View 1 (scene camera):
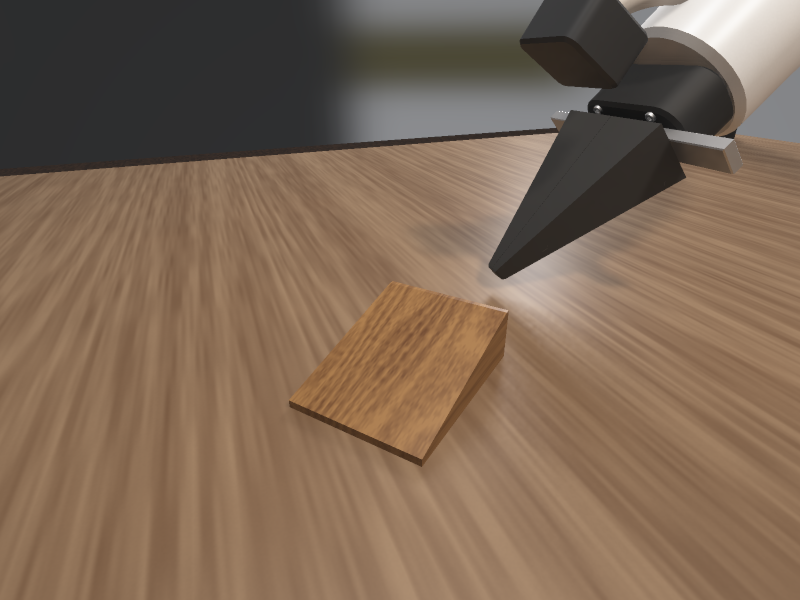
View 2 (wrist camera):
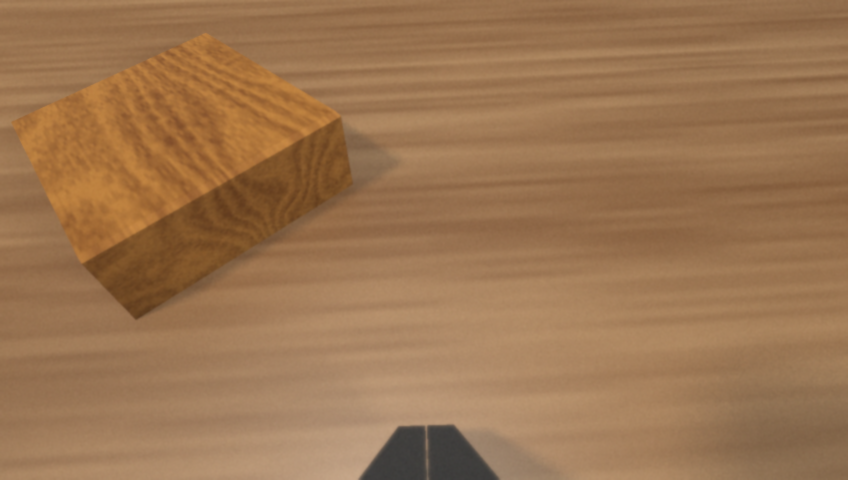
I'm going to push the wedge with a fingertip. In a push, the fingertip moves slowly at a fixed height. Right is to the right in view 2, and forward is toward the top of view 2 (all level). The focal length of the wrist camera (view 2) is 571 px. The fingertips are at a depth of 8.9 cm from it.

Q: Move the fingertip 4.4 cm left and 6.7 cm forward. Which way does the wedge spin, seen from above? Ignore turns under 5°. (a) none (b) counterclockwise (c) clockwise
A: b
